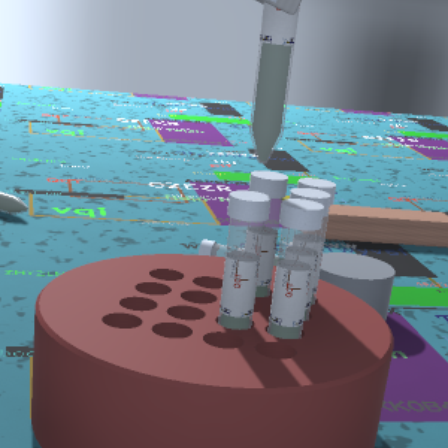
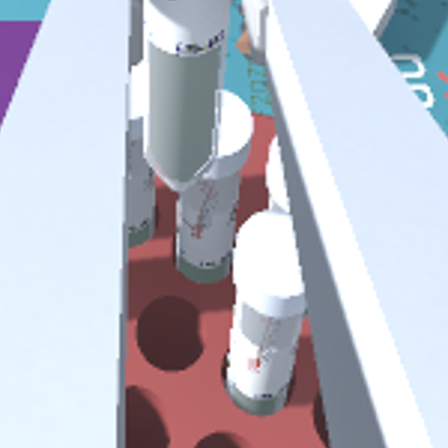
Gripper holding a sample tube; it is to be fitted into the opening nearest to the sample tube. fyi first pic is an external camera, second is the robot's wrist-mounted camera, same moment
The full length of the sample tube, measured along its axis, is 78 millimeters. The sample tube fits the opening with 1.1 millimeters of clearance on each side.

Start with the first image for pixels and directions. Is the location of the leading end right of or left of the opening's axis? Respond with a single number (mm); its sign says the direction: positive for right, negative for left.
-0.3

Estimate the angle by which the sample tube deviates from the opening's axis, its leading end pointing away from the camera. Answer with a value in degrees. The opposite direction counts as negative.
0

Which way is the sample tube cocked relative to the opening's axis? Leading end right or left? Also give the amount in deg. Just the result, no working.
0 deg
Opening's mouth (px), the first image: (245, 305)
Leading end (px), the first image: (262, 162)
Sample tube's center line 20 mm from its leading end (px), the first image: (269, 101)
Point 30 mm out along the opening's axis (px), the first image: (255, 223)
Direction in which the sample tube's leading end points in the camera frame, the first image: [-0.10, 0.93, 0.36]
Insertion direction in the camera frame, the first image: [-0.10, 0.93, 0.36]
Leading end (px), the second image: (179, 183)
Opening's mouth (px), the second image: (171, 332)
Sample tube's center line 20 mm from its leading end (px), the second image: (182, 105)
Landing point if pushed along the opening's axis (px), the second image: (172, 334)
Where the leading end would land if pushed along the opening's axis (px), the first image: (244, 305)
